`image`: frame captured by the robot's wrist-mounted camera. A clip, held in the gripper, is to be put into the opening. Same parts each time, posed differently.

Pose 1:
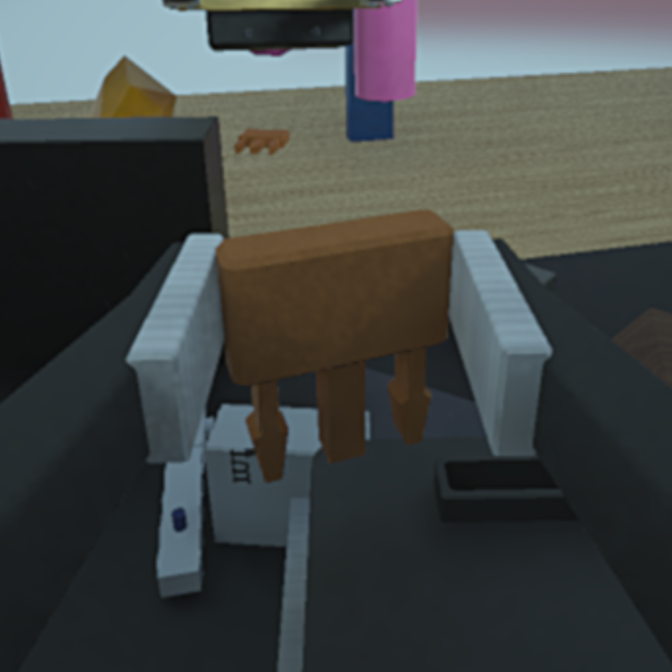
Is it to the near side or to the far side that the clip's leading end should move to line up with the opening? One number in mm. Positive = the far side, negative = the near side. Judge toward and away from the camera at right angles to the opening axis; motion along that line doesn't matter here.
8
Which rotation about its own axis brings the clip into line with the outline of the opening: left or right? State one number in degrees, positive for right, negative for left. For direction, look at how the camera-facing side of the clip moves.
-19
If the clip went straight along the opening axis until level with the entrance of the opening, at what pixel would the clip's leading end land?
(341, 484)
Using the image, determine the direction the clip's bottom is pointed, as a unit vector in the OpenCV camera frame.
[0.01, 0.92, 0.40]

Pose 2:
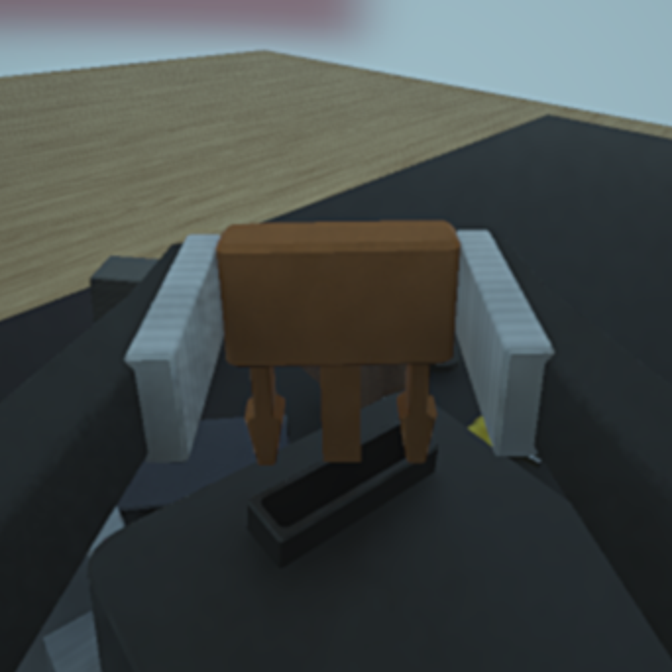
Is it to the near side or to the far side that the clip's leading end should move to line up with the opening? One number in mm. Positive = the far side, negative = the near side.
-2
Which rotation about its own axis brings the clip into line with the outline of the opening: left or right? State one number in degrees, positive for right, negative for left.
38
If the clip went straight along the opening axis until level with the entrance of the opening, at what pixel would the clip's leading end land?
(340, 463)
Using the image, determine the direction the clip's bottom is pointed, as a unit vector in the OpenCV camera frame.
[0.01, 0.92, 0.39]

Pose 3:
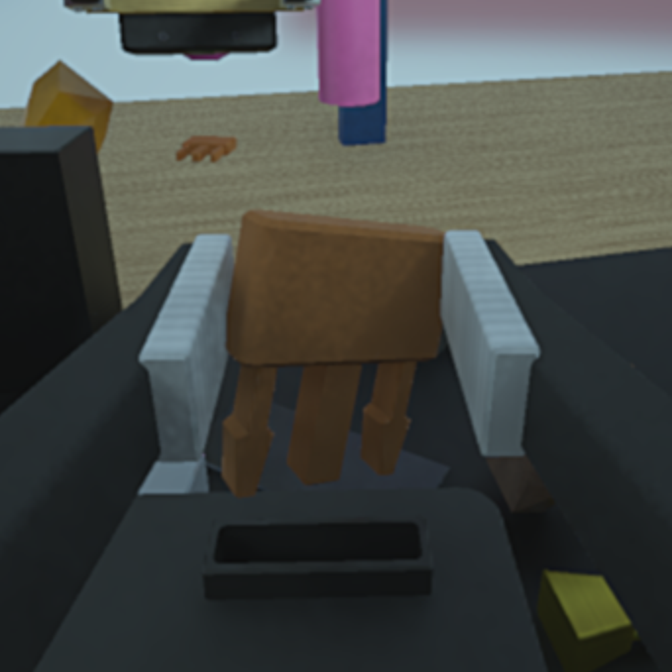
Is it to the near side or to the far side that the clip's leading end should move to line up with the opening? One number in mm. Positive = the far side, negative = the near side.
-5
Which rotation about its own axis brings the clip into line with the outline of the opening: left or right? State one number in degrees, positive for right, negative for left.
-29
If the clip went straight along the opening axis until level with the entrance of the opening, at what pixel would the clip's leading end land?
(313, 515)
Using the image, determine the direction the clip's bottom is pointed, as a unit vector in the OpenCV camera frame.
[-0.18, 0.97, 0.14]

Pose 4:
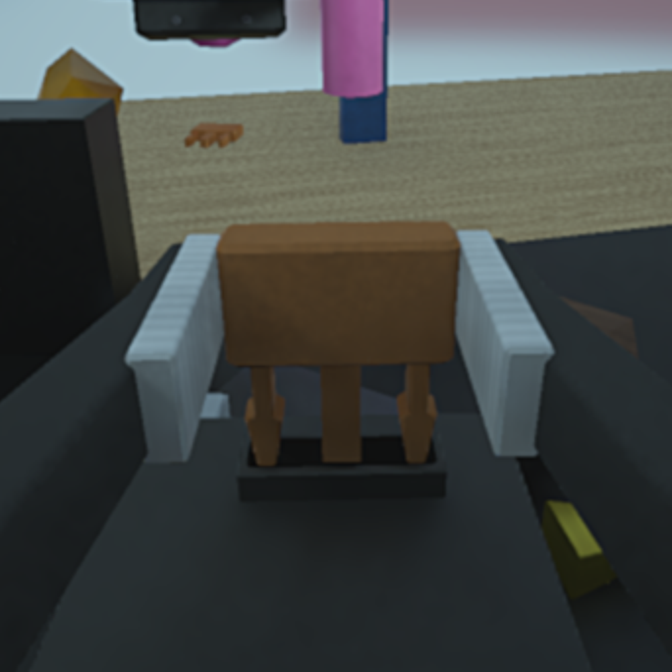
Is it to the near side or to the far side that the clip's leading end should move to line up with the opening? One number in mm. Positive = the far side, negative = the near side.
0
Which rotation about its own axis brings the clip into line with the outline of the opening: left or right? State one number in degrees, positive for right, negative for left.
0
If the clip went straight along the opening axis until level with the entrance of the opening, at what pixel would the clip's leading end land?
(341, 450)
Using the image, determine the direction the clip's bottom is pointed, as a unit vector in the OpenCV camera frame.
[0.01, 0.92, 0.39]

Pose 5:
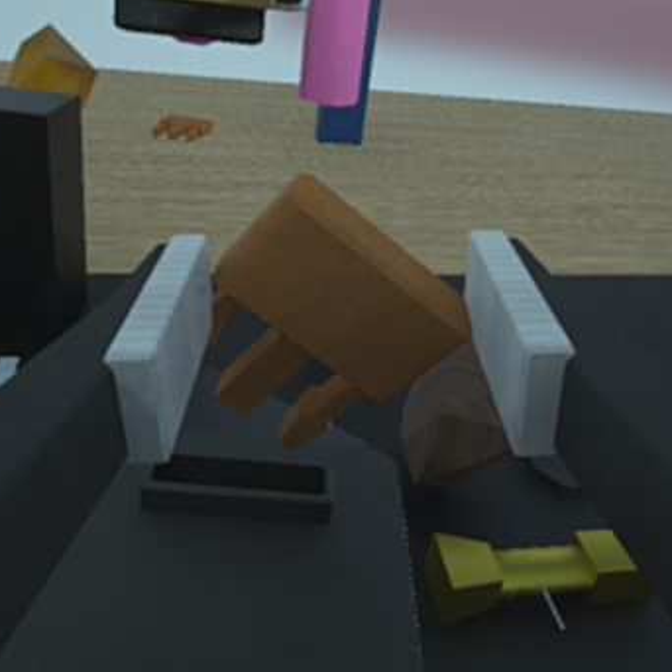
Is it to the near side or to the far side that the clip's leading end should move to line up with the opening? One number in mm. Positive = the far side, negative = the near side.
1
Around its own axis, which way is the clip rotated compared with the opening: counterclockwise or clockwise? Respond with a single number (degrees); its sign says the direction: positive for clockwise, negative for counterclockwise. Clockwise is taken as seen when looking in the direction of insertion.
4
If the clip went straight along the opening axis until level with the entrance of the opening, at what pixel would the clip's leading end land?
(226, 475)
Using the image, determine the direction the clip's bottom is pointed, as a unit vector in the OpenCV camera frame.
[-0.65, 0.63, 0.43]
